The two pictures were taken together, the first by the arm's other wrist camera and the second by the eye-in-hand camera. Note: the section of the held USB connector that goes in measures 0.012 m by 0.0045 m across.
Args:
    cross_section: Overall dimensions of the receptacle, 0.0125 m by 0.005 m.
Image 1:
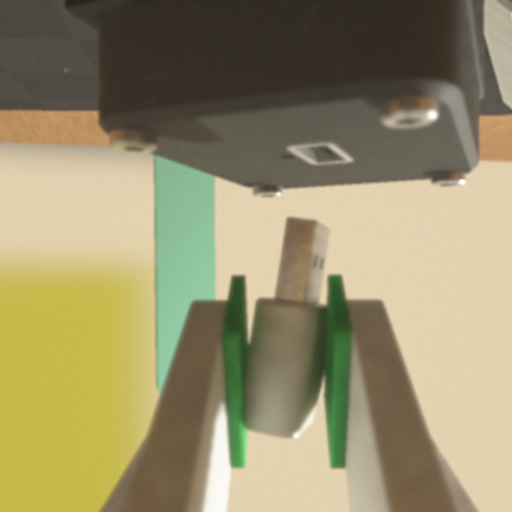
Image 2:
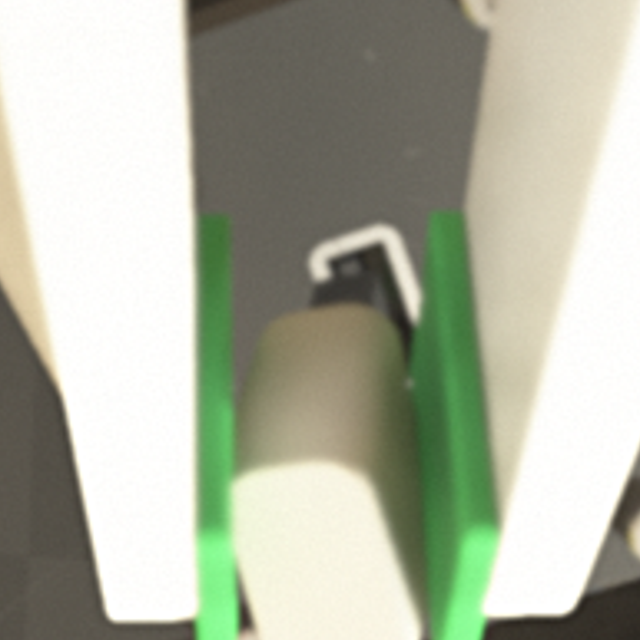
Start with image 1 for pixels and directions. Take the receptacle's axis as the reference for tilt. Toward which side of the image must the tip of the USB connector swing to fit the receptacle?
Left

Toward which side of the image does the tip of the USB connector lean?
Right

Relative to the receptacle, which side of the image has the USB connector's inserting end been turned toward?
Right

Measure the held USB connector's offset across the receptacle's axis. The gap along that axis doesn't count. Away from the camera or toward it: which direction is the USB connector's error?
Toward the camera.

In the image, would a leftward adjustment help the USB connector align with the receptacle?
No
